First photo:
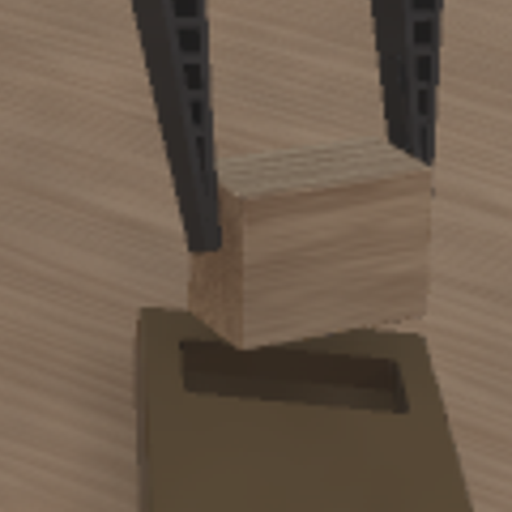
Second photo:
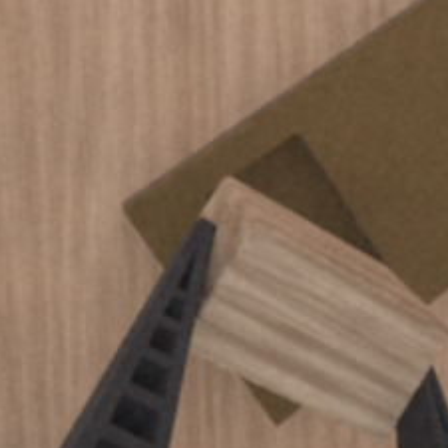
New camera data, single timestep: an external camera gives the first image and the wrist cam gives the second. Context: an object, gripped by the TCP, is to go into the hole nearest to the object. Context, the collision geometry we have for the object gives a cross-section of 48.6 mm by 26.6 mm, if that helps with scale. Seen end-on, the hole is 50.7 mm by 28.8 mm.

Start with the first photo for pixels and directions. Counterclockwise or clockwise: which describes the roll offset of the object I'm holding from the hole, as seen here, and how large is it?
Counterclockwise, 24.4°.

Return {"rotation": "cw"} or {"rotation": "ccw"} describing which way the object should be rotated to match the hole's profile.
{"rotation": "cw"}

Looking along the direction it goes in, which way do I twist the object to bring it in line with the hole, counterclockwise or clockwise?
Twist it 24.4° clockwise.

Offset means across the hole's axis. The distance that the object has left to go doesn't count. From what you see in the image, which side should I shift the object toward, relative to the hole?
The left

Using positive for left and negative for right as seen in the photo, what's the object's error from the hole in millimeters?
-1.1 mm

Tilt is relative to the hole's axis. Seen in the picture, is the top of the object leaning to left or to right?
left

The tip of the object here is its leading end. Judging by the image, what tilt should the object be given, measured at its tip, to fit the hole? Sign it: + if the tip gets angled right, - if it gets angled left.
-6.3°

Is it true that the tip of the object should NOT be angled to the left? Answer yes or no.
no

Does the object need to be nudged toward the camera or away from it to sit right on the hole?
Toward it
